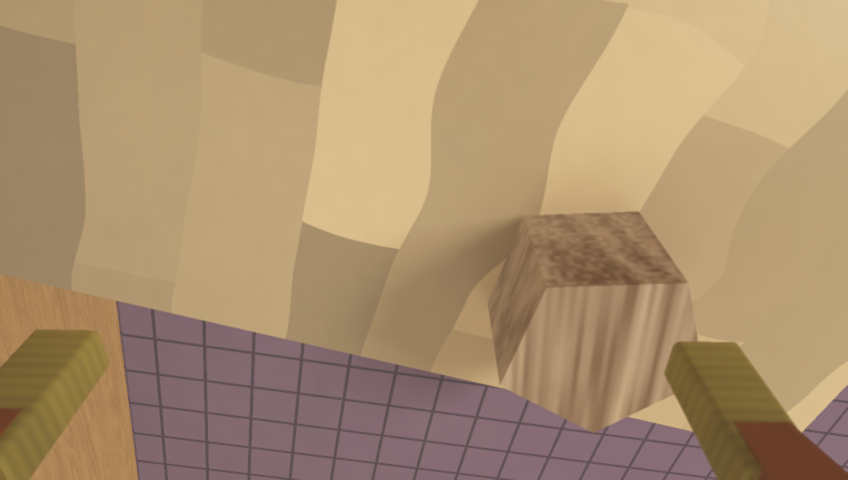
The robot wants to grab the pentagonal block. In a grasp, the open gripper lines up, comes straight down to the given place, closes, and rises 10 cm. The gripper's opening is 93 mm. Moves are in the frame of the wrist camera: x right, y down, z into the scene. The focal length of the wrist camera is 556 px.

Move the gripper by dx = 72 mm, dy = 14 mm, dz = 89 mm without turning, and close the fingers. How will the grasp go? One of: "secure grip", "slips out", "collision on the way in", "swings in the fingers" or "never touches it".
secure grip

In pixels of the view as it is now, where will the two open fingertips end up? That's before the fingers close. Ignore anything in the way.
(483, 338) and (768, 343)
